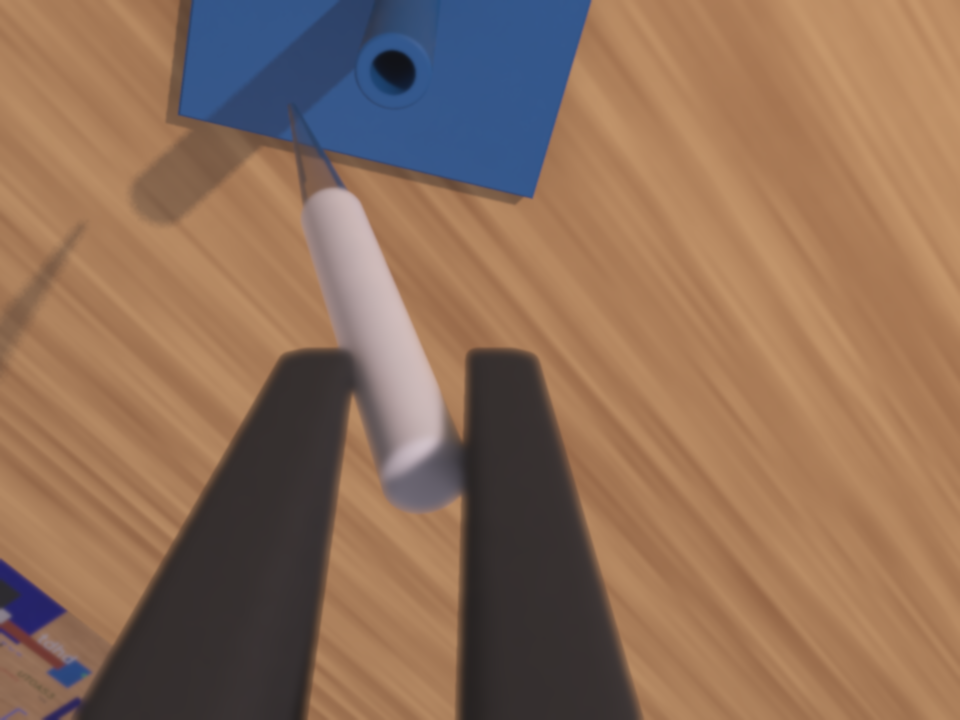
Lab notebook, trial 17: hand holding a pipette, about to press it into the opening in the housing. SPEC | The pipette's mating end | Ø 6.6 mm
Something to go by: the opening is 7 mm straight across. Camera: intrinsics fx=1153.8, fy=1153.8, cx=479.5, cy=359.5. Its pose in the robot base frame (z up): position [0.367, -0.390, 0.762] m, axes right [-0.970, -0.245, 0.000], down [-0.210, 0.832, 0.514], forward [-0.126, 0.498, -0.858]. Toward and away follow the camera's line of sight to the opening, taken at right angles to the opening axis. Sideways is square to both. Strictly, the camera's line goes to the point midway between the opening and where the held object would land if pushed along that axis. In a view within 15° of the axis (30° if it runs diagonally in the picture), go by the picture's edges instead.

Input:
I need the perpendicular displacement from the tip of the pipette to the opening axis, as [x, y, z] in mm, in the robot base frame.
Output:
[-14.0, -8.9, 0.0]
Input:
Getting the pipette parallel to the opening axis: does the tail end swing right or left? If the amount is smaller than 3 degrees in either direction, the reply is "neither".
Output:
left
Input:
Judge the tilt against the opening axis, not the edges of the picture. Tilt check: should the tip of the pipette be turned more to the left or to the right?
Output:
right
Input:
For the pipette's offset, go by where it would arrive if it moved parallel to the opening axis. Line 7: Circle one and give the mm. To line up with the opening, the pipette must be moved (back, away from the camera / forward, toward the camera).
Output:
Forward, toward the camera, 10.4 mm
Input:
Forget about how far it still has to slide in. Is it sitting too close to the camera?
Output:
No
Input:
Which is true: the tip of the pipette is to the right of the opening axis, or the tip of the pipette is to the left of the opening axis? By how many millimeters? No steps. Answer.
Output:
12.8 mm left
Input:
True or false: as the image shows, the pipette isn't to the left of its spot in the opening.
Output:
False
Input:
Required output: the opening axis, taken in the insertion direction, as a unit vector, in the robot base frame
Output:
[0.00, 0.00, -1.00]
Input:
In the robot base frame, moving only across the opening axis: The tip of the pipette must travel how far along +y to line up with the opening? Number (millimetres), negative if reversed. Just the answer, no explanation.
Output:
-8.9
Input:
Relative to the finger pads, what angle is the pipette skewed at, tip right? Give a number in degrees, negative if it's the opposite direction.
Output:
-14.6
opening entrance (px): (392, 72)
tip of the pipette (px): (291, 106)
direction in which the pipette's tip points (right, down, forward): [-0.25, -0.50, 0.83]
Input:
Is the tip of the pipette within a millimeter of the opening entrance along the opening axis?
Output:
yes
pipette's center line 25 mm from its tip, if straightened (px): (265, 166)
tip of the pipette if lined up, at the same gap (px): (392, 73)
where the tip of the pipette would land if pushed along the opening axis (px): (292, 105)
